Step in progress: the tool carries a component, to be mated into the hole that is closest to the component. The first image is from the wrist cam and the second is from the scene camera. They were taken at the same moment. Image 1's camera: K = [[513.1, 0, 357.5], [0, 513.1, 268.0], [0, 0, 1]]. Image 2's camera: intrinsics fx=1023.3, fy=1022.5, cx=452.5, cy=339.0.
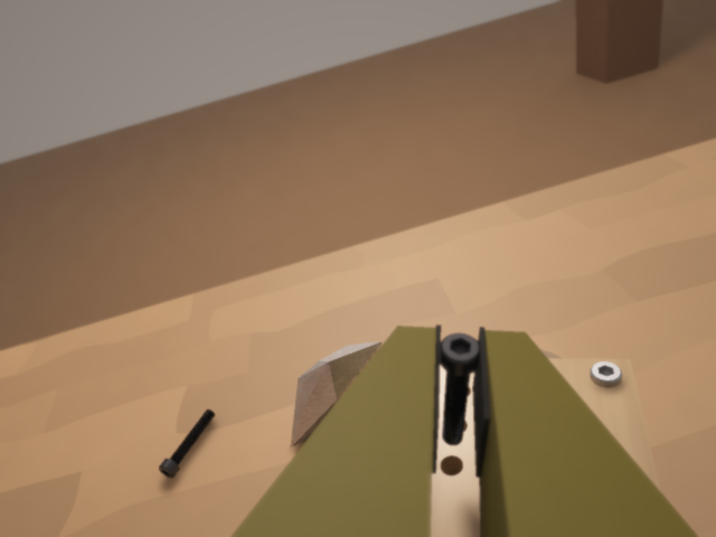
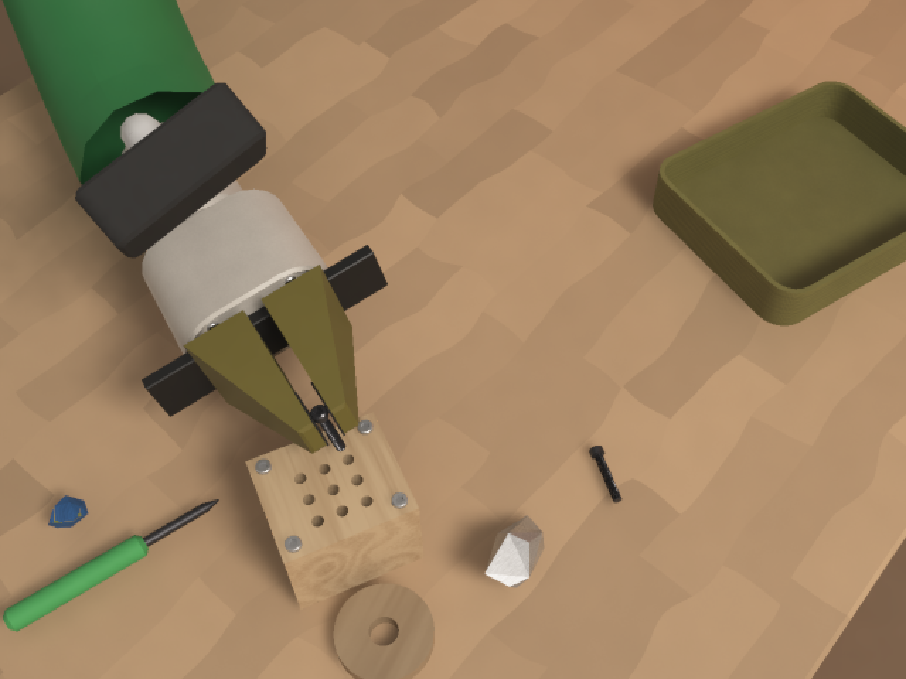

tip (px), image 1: (452, 436)
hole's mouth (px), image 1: (451, 465)
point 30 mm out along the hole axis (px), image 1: (426, 355)
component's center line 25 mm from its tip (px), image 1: (460, 349)
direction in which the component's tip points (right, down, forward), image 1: [0.07, 0.75, 0.65]
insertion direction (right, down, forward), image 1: [0.23, 0.82, 0.53]
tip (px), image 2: (341, 447)
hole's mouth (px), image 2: (348, 459)
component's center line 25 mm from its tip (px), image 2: (318, 412)
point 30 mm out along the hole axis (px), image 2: (339, 418)
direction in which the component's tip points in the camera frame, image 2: [0.23, 0.58, 0.78]
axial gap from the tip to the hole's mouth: 9.7 mm
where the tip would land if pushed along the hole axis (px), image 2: (343, 459)
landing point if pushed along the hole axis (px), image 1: (459, 468)

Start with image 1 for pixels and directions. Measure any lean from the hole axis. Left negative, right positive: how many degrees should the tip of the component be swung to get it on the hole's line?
9°

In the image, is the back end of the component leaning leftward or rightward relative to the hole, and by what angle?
Rightward, 9°

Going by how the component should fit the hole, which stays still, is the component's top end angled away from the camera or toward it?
The top end is angled 8 degrees toward the camera.

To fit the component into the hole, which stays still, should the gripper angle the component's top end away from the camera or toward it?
Angle the top end 8 degrees away from the camera.

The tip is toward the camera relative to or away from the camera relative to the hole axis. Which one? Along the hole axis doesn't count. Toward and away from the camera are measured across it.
toward

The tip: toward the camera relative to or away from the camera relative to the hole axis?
toward

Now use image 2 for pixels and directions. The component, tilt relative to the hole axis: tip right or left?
right

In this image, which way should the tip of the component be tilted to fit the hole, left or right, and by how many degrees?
Left, 12 degrees
